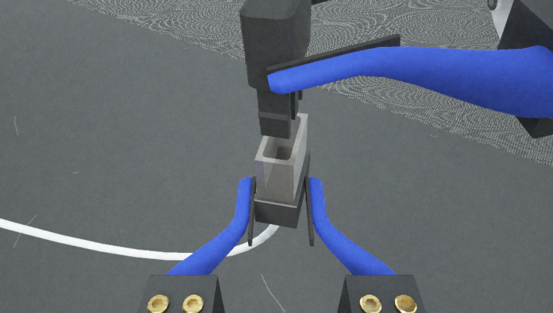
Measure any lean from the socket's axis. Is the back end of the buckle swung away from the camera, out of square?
No
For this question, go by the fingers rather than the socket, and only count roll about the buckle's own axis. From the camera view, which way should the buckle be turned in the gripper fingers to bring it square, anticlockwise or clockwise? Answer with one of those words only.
anticlockwise
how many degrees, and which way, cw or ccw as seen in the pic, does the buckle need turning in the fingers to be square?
21.0° ccw
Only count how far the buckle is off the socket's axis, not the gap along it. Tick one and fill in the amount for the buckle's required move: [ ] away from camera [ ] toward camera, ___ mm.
Away from camera, 4.7 mm
